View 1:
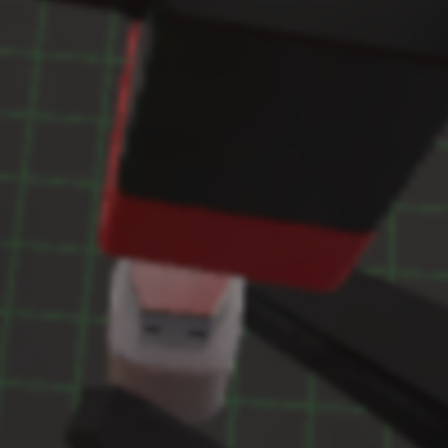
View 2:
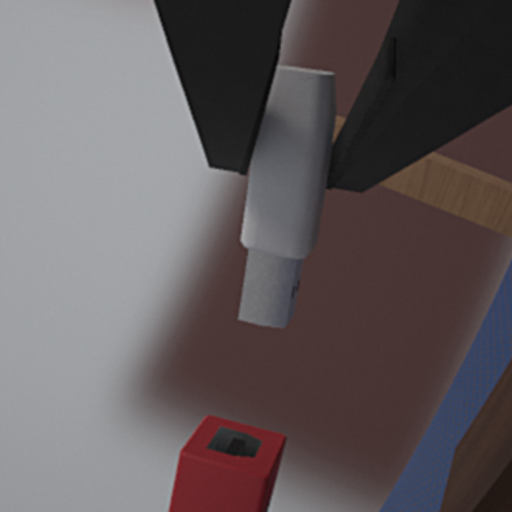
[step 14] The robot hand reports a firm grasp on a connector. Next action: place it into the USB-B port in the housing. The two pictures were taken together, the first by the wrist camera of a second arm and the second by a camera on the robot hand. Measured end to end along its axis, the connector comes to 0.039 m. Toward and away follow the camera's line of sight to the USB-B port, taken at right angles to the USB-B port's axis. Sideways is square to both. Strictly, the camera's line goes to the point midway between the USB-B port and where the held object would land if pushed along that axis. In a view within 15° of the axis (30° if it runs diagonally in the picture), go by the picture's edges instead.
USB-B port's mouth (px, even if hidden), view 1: [233, 164]
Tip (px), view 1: [181, 267]
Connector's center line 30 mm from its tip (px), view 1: [169, 355]
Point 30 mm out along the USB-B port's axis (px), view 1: [182, 283]
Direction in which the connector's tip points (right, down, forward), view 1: [-0.08, -0.44, -0.89]
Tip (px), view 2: [267, 317]
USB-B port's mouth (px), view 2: [236, 443]
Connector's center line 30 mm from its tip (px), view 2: [295, 129]
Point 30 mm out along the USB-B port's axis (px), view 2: [270, 276]
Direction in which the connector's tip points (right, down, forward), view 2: [-0.10, 0.98, 0.18]
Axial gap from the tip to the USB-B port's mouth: 23.1 mm
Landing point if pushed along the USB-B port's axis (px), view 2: [241, 442]
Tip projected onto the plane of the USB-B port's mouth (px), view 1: [220, 173]
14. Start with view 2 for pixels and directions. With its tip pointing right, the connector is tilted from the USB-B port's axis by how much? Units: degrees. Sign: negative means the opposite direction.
1
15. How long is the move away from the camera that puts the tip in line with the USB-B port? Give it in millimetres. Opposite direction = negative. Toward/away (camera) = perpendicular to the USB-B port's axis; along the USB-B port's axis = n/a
-0.7
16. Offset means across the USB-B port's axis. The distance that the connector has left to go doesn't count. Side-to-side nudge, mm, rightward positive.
-0.8 mm
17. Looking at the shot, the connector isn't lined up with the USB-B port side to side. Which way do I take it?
Left
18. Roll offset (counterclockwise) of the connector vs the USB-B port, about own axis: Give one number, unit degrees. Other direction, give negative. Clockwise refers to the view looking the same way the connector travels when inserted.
-3
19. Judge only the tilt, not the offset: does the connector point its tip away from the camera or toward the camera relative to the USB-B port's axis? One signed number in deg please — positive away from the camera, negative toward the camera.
4
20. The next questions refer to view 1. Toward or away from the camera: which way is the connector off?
Toward the camera
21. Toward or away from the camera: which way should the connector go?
Away from the camera
